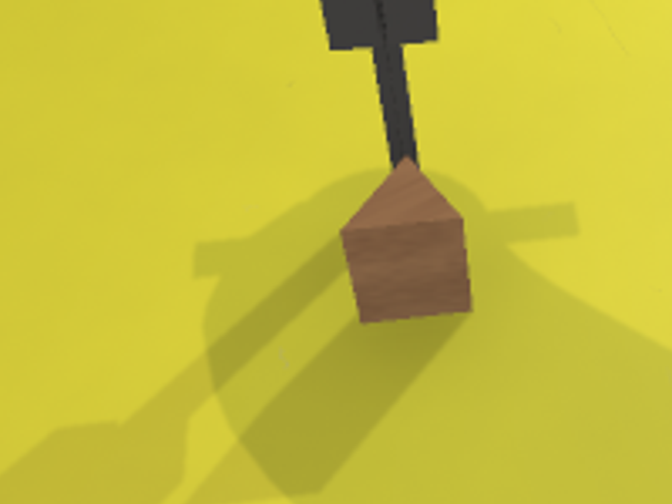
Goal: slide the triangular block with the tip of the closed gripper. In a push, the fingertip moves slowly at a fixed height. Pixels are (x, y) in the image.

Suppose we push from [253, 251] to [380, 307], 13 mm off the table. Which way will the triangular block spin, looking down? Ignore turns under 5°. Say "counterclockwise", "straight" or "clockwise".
counterclockwise
